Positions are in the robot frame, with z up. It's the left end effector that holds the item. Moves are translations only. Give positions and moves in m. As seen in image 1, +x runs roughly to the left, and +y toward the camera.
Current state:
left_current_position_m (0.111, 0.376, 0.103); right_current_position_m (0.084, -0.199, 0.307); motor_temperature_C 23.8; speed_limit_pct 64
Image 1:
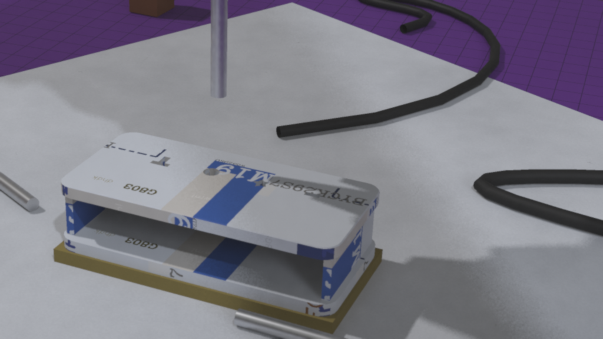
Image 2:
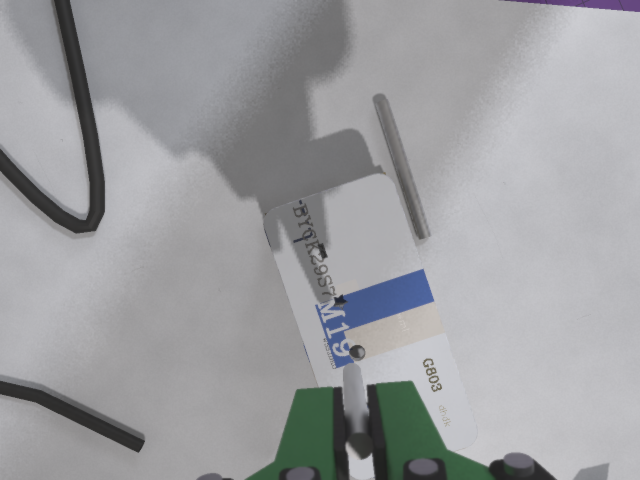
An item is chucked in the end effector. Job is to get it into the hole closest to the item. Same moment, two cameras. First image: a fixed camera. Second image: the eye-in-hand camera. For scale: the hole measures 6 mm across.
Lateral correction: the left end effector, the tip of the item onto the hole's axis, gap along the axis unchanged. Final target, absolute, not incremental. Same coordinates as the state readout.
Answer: (0.113, 0.377, 0.103)

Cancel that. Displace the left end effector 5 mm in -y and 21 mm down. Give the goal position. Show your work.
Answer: Now at (0.111, 0.376, 0.103)
Move by (0.000, -0.005, -0.021)
x: 0.111 + 0.000 = 0.111
y: 0.376 - 0.005 = 0.371
z: 0.103 - 0.021 = 0.082
Answer: (0.111, 0.371, 0.082)
